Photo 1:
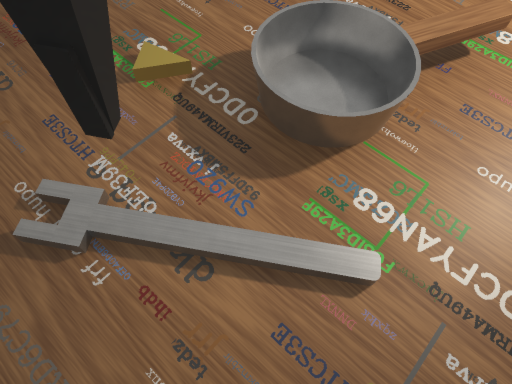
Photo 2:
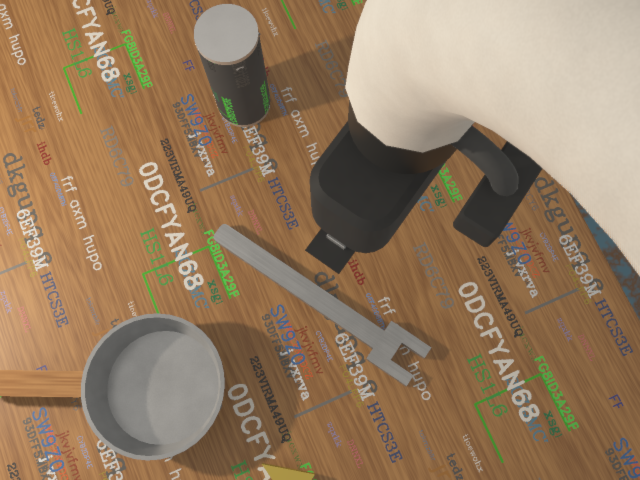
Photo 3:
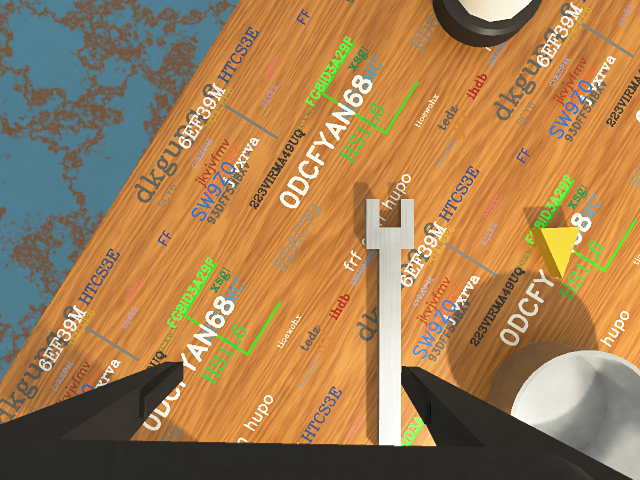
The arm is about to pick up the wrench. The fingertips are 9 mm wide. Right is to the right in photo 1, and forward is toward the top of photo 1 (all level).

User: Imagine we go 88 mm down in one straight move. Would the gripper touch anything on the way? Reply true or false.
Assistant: false
